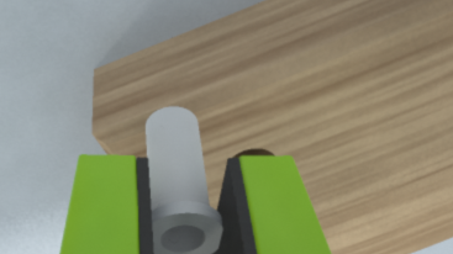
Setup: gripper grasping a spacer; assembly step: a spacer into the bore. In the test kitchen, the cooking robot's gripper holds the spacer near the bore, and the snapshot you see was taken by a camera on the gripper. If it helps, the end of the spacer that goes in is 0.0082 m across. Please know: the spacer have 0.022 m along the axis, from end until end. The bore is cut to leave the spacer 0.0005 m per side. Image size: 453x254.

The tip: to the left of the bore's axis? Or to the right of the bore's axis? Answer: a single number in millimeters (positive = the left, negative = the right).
12.0
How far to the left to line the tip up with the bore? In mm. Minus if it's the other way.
-12.0
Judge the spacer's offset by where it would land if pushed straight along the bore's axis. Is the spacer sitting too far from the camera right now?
No
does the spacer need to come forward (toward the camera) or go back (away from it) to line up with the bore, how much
back, 16.0 mm
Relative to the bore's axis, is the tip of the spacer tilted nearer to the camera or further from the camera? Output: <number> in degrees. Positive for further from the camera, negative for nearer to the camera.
0
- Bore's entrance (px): (252, 166)
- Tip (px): (171, 126)
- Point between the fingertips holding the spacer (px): (179, 212)
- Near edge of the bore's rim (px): (250, 148)
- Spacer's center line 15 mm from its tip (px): (179, 198)
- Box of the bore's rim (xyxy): [226, 148, 277, 184]
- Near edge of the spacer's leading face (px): (167, 107)
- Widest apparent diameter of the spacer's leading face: 52 px
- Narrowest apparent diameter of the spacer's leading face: 38 px
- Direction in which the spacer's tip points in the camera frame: [0.00, -0.59, 0.81]
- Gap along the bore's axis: 3.2 mm
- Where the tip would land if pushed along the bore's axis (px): (170, 112)
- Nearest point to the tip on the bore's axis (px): (254, 180)
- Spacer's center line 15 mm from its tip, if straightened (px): (179, 198)
